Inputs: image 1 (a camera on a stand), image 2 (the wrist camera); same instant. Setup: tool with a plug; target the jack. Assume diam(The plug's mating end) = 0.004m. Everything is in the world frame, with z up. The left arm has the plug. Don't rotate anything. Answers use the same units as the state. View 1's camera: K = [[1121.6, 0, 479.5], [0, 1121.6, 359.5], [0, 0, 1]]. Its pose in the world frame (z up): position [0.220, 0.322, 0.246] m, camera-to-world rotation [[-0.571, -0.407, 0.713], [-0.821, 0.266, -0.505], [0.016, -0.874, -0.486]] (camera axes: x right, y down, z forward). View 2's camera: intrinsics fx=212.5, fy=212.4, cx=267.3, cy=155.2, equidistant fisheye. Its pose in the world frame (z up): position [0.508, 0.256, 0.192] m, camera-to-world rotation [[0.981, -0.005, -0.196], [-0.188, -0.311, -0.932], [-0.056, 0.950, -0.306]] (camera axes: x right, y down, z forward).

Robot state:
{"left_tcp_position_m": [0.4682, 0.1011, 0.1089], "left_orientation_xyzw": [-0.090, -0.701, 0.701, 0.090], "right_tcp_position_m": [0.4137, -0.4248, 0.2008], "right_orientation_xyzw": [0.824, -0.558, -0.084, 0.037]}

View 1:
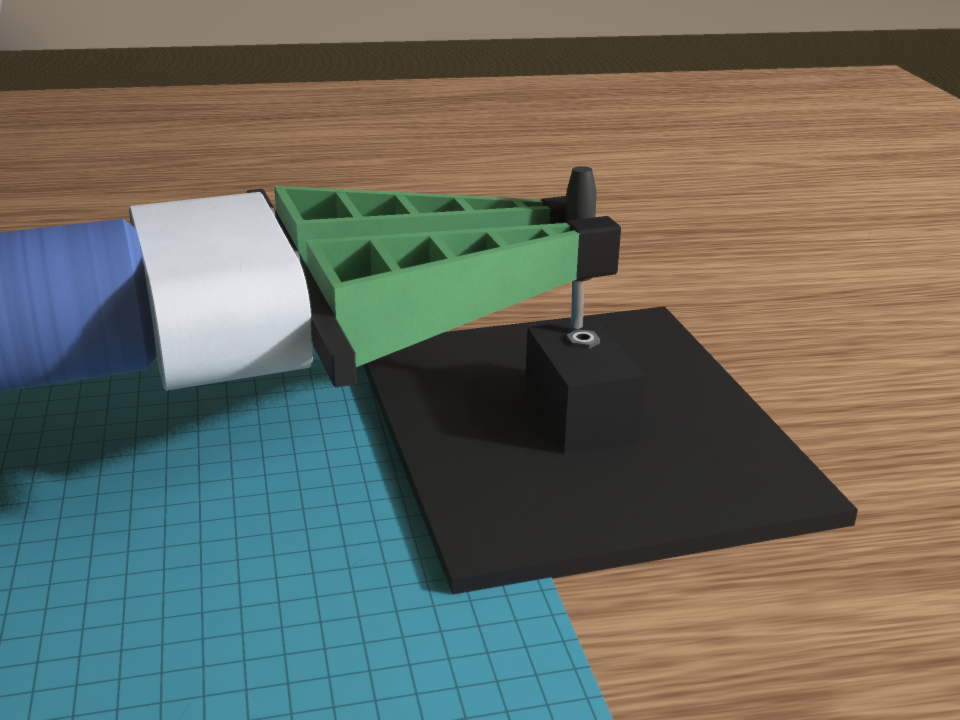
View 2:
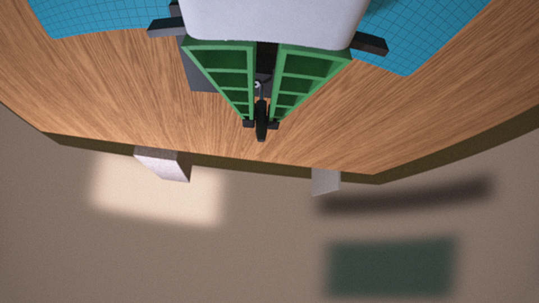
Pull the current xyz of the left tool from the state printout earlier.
[0.4682, 0.1011, 0.1089]

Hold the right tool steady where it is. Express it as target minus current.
[0.0000, 0.0000, 0.0000]
